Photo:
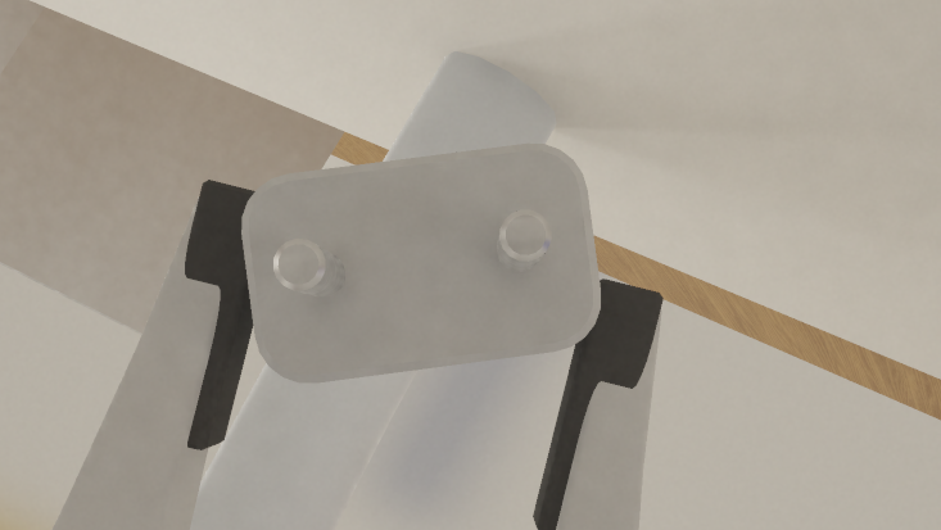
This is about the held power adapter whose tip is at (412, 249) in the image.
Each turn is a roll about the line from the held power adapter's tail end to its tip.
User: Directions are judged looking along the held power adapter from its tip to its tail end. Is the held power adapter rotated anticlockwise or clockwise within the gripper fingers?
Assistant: anticlockwise
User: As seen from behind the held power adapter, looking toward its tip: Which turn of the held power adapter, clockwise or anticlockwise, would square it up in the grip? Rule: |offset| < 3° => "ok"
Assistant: anticlockwise
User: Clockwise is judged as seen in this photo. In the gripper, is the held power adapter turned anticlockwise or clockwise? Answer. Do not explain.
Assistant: anticlockwise
